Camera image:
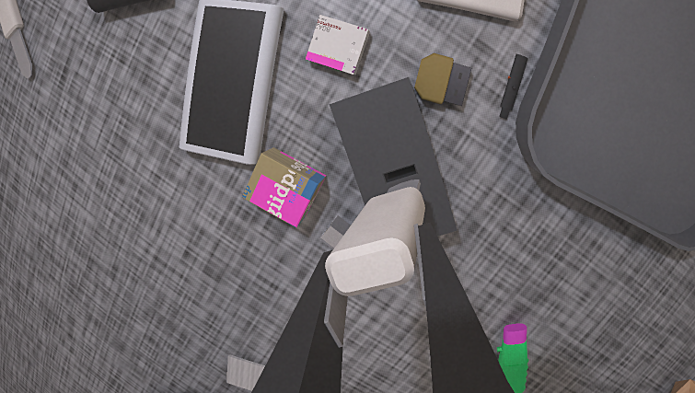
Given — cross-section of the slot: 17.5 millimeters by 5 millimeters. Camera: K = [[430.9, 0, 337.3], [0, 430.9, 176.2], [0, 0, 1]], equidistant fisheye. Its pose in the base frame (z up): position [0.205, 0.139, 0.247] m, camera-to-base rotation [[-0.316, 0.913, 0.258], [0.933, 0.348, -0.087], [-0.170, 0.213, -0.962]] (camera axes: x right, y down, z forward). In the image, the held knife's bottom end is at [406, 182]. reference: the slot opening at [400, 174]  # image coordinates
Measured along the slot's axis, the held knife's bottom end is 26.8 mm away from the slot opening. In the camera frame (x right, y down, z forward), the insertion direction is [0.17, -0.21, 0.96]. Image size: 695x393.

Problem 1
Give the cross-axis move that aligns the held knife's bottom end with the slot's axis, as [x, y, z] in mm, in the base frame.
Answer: [2.8, -3.0, 0.0]
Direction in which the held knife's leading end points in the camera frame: [0.24, -0.18, 0.95]
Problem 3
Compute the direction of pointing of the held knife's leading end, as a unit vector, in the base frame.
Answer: [0.00, 0.07, -1.00]
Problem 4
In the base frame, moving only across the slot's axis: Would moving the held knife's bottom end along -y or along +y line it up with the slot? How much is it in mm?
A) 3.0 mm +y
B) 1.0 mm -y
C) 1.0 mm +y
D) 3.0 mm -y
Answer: D
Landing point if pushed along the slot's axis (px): [407, 171]
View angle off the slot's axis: 12°
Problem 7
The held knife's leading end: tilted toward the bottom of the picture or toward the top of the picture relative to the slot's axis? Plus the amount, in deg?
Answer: 2° down
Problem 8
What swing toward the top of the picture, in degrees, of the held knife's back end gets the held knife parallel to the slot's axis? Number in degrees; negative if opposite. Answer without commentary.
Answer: -2
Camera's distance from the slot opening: 23.6 cm
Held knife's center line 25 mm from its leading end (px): [401, 194]
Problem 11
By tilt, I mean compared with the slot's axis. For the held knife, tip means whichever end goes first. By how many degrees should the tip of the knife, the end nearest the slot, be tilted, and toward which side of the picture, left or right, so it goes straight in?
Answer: 4° to the left
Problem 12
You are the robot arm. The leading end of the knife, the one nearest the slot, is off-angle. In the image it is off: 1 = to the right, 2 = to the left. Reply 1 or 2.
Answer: 1
